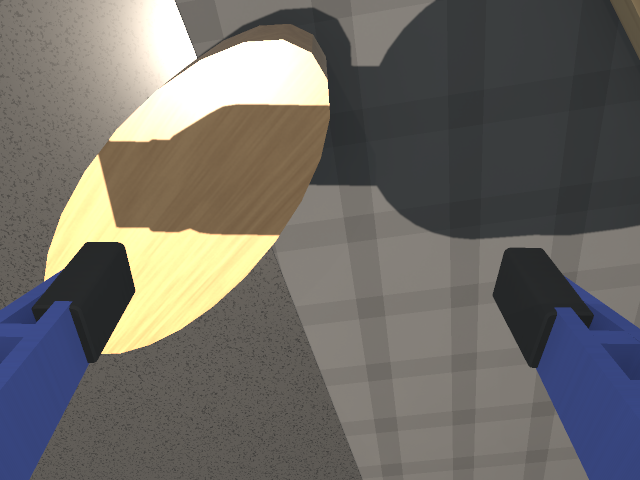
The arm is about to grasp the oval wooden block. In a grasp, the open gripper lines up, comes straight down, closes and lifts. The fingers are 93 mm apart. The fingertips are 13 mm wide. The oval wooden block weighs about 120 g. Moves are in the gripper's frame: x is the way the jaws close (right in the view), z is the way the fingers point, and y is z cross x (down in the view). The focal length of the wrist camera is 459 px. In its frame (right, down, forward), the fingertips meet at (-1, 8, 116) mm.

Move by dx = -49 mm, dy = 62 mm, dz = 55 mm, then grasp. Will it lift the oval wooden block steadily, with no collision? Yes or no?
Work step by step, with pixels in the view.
Open fingertips: (88, 311) and (307, 313)
Their height above the table: 6 mm
Way in: clear.
The fingers overlap it by 27 mm from their tips.
They only catch its edge, so the first finger pushes it aside.
Answer: No

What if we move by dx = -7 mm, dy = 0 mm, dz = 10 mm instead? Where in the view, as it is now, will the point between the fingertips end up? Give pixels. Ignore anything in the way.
(290, 250)

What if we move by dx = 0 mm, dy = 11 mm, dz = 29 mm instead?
(315, 245)

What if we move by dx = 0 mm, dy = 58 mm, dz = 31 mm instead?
(313, 349)

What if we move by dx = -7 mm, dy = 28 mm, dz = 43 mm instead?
(296, 264)

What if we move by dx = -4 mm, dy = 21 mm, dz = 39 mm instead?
(302, 253)

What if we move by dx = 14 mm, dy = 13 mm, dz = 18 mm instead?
(361, 271)

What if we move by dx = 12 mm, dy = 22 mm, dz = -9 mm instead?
(360, 361)
